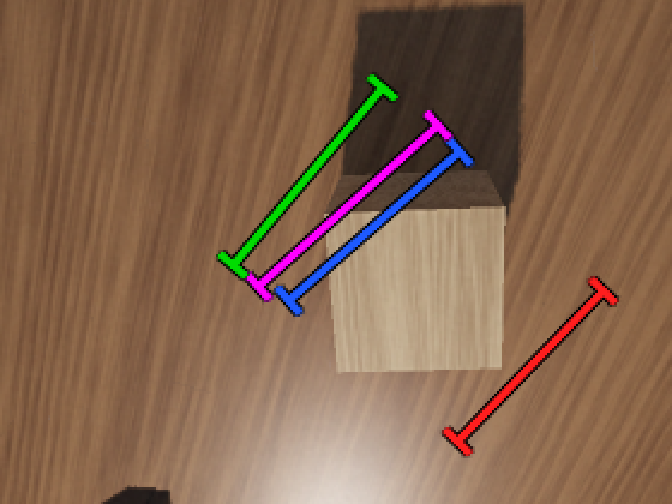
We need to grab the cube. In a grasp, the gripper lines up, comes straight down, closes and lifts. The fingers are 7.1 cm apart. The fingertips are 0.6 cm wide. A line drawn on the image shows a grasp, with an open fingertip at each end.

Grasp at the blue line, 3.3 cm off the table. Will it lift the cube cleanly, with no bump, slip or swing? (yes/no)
no
